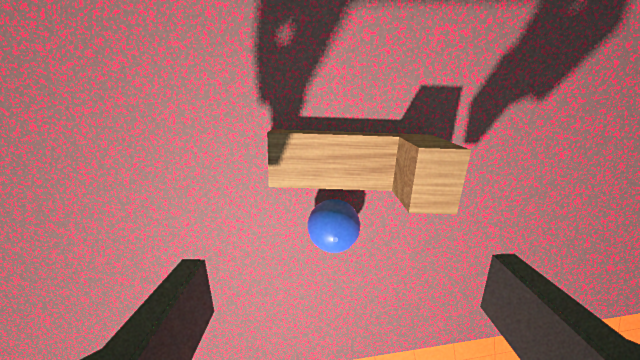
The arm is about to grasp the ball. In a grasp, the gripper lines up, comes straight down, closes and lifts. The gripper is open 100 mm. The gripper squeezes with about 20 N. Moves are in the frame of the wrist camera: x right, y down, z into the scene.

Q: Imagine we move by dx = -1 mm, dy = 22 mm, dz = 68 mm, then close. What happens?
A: The fingers miss it, and close on air.

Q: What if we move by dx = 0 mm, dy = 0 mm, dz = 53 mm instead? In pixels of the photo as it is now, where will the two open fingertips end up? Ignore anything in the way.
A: (250, 247) and (425, 244)

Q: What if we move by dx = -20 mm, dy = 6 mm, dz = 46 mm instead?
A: (209, 261) and (393, 258)

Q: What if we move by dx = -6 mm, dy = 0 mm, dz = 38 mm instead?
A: (230, 255) and (425, 252)

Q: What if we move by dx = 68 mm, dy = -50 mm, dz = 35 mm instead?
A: (376, 157) and (575, 154)
